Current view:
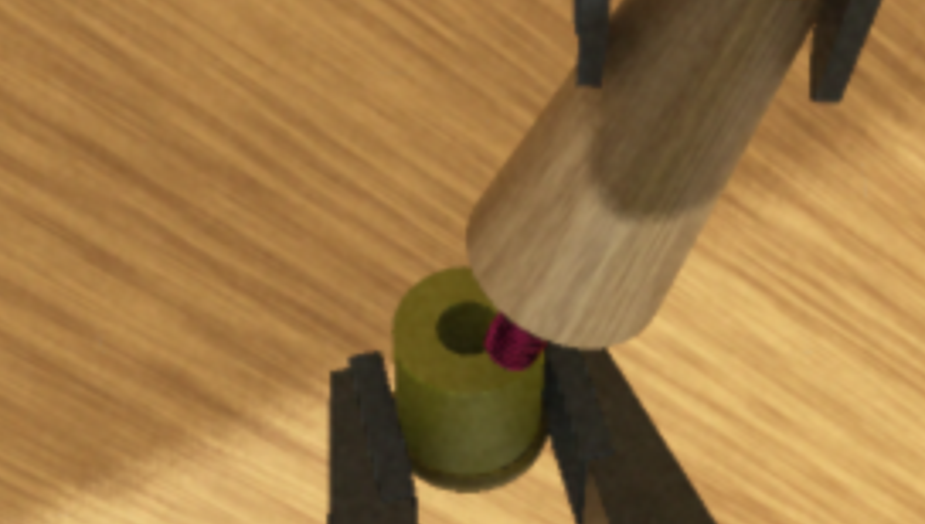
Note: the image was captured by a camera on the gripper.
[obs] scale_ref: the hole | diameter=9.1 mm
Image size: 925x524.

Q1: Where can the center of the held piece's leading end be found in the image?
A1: (510, 347)
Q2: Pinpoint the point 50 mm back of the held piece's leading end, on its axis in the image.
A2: (656, 114)
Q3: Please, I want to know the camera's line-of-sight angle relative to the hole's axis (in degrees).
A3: 34°
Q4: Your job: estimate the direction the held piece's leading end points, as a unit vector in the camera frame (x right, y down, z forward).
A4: [-0.35, 0.57, 0.75]
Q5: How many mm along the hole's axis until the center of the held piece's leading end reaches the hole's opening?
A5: 3.6 mm
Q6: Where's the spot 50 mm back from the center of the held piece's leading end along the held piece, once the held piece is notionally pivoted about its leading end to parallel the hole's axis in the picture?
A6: (519, 103)
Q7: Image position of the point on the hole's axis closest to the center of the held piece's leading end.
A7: (468, 313)
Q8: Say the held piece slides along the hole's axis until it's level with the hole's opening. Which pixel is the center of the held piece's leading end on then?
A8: (509, 362)
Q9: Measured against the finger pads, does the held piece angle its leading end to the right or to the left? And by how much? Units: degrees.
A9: Left, 18°
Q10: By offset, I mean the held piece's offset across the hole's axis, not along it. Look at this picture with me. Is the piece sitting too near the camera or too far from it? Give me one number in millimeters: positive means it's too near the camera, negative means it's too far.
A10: +5.5 mm
